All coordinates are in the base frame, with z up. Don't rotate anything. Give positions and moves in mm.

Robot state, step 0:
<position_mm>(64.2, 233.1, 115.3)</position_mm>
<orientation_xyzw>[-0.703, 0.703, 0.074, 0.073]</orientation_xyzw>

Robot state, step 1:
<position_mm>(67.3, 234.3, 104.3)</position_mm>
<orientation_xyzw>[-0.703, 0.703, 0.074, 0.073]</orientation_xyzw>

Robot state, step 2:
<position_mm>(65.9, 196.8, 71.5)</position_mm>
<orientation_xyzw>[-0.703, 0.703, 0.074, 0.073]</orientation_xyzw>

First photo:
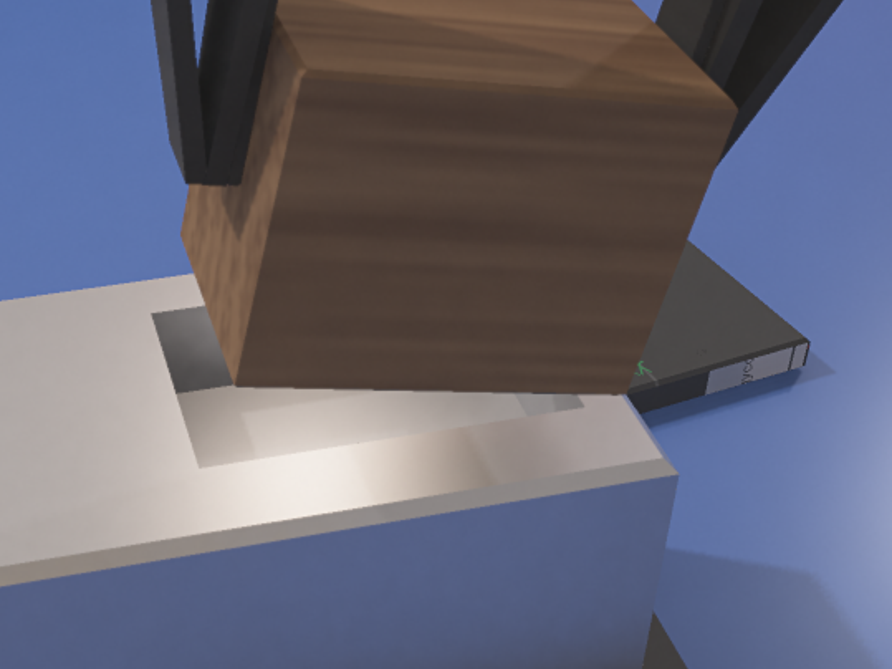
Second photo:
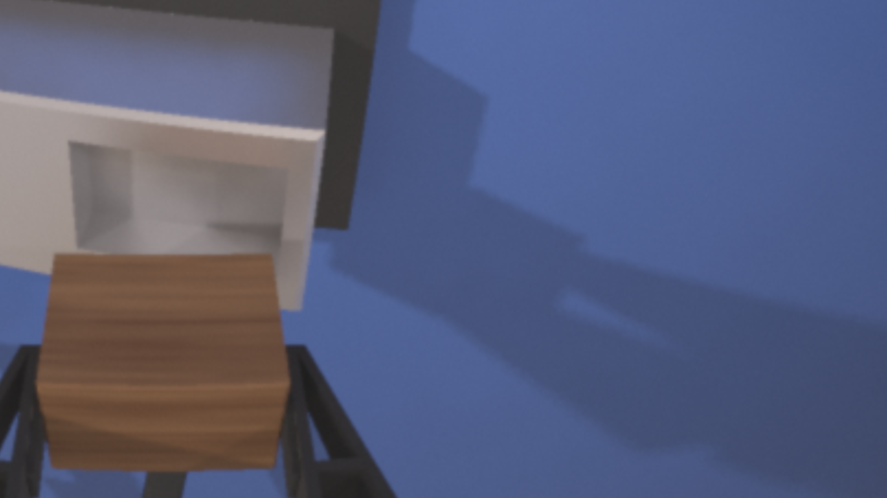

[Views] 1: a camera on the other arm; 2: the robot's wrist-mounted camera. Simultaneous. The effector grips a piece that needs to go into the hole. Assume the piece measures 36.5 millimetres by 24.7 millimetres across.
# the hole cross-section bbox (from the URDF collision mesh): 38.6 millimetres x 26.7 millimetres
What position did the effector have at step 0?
(64.2, 233.1, 115.3)
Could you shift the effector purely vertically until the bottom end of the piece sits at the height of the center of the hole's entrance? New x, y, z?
(65.9, 196.8, 59.3)
